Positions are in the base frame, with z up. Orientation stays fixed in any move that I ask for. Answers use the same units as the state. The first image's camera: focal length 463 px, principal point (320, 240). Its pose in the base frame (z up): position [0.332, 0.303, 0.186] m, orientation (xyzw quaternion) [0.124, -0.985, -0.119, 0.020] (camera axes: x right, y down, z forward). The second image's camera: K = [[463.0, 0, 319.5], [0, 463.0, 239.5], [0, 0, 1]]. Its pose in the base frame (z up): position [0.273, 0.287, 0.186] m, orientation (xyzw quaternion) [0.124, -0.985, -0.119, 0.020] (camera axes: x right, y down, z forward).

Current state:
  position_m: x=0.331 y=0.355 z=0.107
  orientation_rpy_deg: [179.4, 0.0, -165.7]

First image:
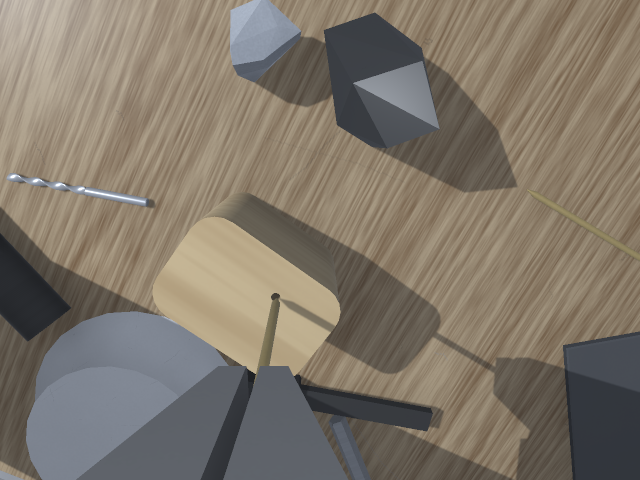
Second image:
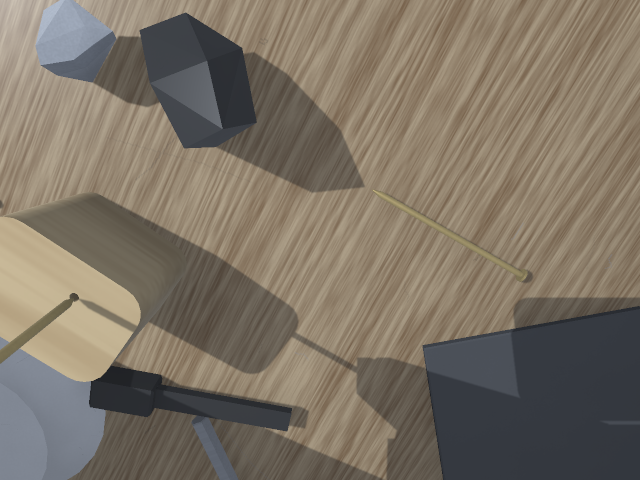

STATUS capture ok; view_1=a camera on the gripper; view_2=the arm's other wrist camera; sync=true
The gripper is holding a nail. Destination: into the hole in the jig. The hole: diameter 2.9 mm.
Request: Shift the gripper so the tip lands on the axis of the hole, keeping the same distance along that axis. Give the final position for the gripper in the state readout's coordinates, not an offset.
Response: x=0.331 y=0.355 z=0.107
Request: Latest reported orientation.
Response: [179.4, 0.0, -165.7]
